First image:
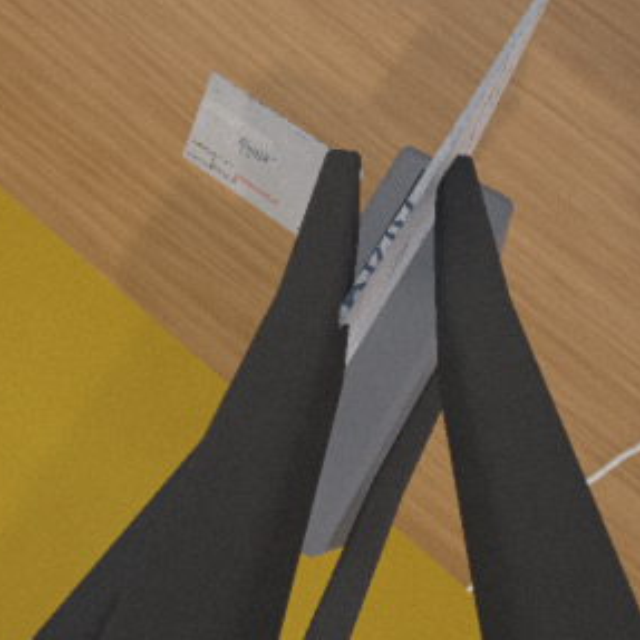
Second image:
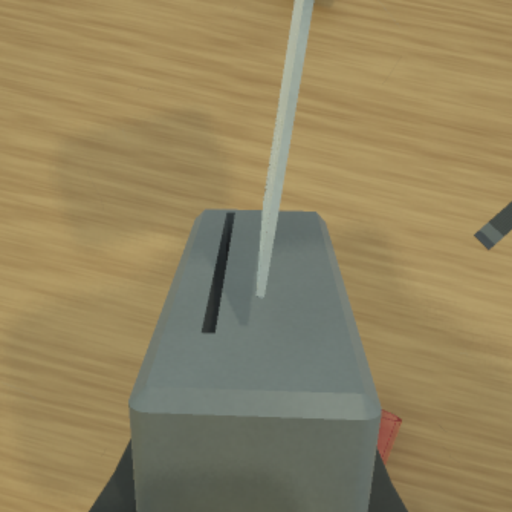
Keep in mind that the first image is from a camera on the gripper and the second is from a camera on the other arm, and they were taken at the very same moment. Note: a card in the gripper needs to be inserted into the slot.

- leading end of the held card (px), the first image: (373, 315)
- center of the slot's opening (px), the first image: (353, 292)
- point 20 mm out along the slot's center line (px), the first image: (343, 266)
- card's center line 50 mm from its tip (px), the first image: (400, 250)
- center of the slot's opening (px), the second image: (222, 257)
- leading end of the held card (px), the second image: (263, 238)
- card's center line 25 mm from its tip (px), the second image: (293, 49)
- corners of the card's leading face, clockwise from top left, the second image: (262, 204), (267, 204), (264, 294), (256, 293)
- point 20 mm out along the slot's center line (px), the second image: (223, 118)
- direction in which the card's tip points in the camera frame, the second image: [-0.14, 0.89, 0.43]
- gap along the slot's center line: 4 mm
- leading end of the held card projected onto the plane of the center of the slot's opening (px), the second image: (262, 263)
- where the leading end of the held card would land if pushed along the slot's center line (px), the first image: (375, 319)
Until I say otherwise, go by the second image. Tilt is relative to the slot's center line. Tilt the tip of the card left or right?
Right
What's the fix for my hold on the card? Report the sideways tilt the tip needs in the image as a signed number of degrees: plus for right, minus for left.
7°
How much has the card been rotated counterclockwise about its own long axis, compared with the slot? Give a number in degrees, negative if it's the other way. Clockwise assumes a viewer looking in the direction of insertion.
-1
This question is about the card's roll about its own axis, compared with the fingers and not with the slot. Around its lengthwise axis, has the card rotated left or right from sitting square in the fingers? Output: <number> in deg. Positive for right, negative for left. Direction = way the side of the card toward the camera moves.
-29
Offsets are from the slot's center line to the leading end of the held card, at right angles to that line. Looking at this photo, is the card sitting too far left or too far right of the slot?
It's sitting too far right.
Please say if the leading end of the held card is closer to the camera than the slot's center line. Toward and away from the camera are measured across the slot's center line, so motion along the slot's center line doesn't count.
yes
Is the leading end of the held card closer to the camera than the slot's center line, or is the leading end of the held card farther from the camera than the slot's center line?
closer
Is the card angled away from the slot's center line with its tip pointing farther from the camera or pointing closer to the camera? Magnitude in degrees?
closer, 3°
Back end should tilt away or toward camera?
toward
